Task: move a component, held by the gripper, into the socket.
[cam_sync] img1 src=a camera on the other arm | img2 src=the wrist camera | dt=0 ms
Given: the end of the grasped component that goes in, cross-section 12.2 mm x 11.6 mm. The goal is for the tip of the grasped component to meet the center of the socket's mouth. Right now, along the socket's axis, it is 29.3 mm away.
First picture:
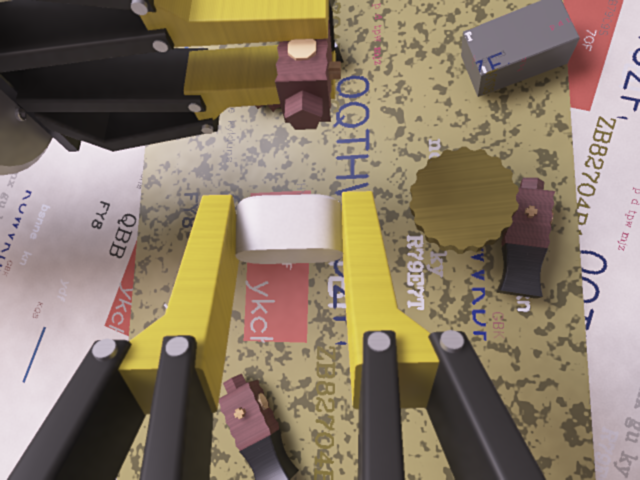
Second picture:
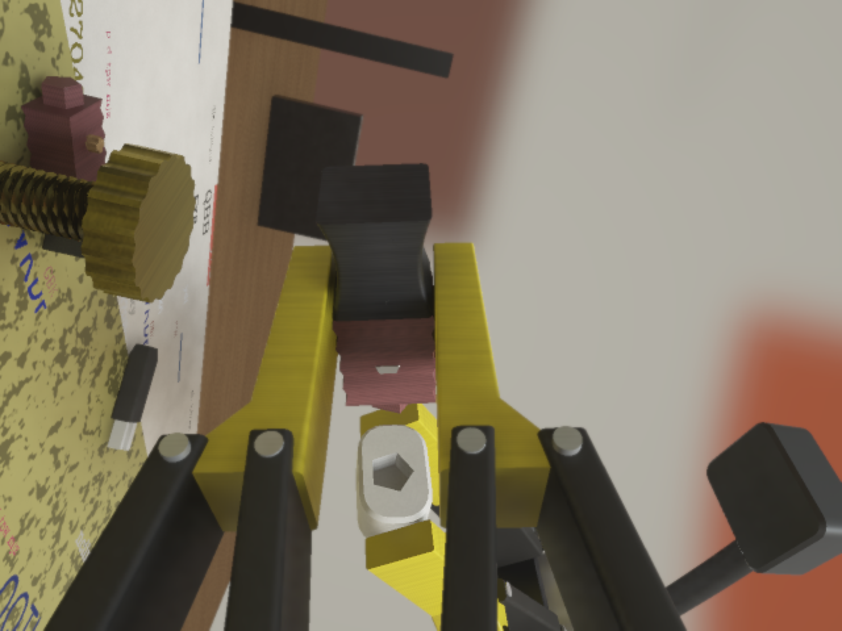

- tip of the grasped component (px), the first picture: (303, 120)
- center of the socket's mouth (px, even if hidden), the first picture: (287, 206)
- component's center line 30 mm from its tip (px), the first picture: (306, 48)
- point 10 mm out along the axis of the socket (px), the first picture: (286, 175)
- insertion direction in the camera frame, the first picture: [0.02, 0.97, -0.24]
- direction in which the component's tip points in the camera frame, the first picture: [-0.02, 0.93, -0.37]
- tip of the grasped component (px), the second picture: (392, 395)
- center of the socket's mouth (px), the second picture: (391, 471)
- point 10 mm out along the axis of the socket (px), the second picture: (394, 453)
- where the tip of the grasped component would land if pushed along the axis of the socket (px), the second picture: (384, 454)
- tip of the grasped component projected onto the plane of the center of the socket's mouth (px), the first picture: (305, 207)

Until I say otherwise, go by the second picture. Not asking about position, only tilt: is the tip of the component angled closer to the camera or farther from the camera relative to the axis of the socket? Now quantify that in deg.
closer, 1 degree

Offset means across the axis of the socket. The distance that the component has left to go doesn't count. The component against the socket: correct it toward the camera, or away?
toward the camera

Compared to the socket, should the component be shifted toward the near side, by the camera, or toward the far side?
Toward the near side, 5.1 mm.

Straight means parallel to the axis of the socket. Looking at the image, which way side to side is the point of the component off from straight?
Right

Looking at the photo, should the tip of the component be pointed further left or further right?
It should be pointed further left.

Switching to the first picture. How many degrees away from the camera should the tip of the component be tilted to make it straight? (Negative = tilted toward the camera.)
7°

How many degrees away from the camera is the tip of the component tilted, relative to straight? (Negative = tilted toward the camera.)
-7°
